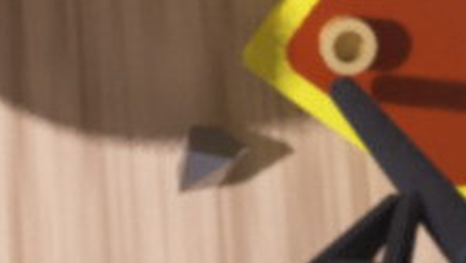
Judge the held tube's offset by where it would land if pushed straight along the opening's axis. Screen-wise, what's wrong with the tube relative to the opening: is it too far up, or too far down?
It's too far down on the screen.
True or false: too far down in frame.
True
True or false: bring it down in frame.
False
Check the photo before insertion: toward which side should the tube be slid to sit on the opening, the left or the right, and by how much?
The right, 1 mm
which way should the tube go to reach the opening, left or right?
right
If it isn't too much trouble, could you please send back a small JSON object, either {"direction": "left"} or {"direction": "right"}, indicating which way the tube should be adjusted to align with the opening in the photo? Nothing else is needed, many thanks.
{"direction": "right"}
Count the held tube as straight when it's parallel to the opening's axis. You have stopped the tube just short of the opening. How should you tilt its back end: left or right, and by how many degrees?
Left, 4°
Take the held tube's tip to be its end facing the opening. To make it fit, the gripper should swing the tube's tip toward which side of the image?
Right
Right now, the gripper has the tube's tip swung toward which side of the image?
Left
